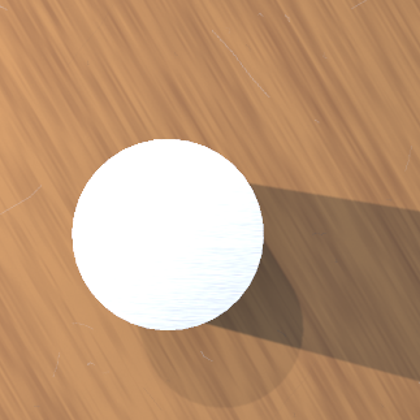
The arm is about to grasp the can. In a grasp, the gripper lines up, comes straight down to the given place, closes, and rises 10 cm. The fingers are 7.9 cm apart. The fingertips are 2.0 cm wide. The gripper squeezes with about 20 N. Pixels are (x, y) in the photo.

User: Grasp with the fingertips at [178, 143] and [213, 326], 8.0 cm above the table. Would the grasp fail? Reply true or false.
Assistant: false
